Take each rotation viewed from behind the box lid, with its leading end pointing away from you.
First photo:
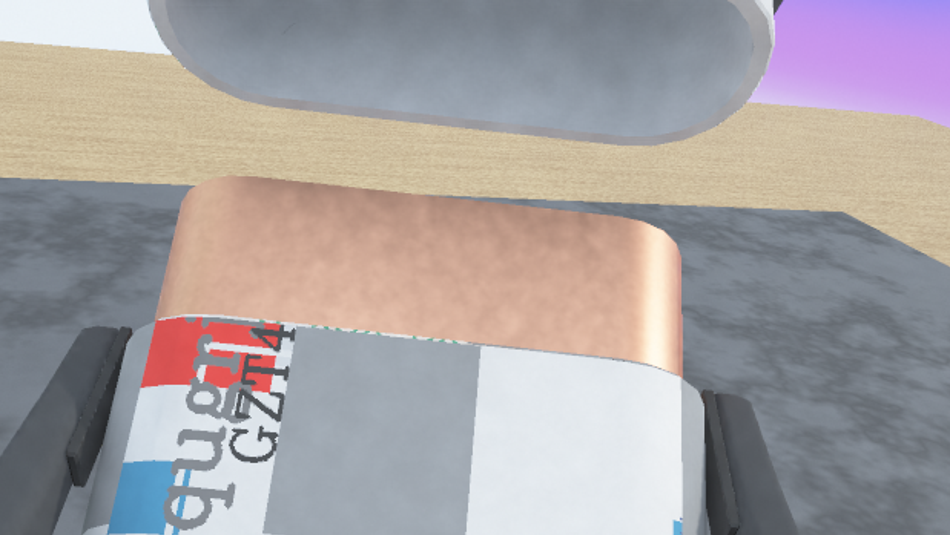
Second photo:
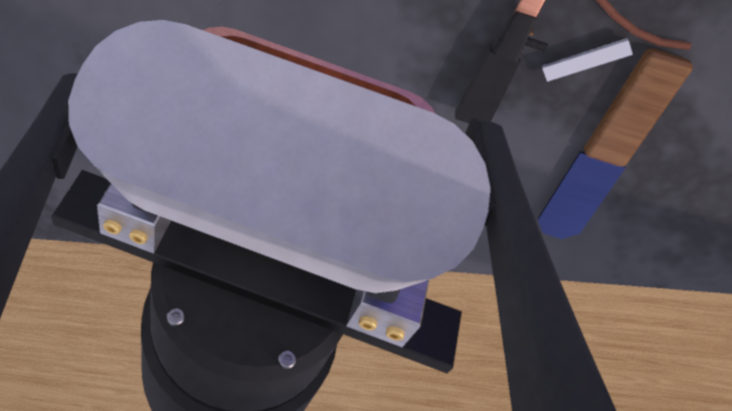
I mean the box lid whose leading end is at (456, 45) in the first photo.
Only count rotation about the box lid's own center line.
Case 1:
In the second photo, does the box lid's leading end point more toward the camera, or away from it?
away

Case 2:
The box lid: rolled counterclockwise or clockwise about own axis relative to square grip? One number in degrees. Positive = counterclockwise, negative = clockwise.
-14

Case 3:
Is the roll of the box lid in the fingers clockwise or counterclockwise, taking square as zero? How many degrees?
14 deg clockwise
